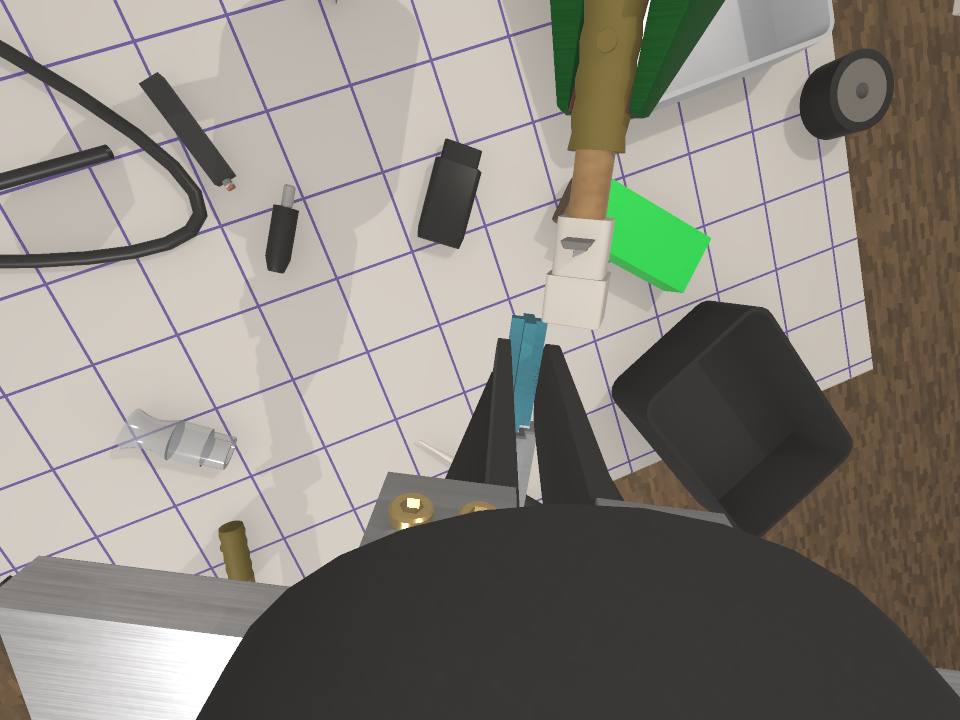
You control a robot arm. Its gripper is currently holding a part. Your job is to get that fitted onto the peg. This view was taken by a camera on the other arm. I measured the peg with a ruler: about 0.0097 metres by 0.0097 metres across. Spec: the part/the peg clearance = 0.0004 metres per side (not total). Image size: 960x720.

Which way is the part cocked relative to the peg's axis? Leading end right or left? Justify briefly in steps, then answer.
Leading end at (573,319)
50 mm back along its center line: (602,105)
If it were straight, that would be at (615,107)
The difference has a component of 13.4 px left
At about 4.52 px/mm, that's 13.4 / 4.52 = 3.0 mm
Its tail end leans asin(3.0 / 50) = 3° that way, so its leading end points right
Answer: right

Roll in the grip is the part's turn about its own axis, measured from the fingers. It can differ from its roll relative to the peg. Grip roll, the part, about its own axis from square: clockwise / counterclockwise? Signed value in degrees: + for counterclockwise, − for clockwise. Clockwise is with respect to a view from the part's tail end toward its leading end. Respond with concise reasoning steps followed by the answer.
Across its leading end, its midline runs from (546,315) to (601,323)
Square in the fingers, that would run from (549,313) to (599,325)
So it's rolled about 19° counterclockwise
Answer: 19

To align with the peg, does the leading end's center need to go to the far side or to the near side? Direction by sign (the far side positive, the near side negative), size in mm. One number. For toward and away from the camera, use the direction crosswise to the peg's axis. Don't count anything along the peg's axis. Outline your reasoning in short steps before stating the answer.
Leading end at (573,319), peg at (529,318)
Gap along the axis ≈ 2.4 mm
Pushed straight on, it lands at (571,328)
Its miss has a component of 2.7 px to the near side
Scale that way ≈ 1.02 px/mm
Offset = 2.7 / 1.02 = 2.6 mm
Answer: 2.6

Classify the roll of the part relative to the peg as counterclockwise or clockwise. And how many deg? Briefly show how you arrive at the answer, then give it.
Across its leading end, its midline runs from (546,315) to (601,323)
Matched to the peg, that would run from (545,317) to (601,321)
So it's rolled about 17° clockwise
Answer: 17 degrees clockwise

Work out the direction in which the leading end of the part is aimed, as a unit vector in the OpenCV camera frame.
[-0.06, 0.93, 0.36]

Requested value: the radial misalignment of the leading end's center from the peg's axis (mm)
11.8
